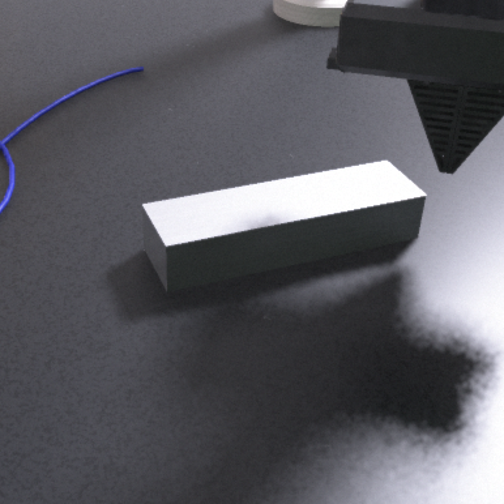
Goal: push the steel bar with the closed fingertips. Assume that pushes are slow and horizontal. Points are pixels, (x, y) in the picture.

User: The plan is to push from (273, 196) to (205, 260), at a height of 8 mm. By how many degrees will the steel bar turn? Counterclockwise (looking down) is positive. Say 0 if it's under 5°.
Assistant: 20
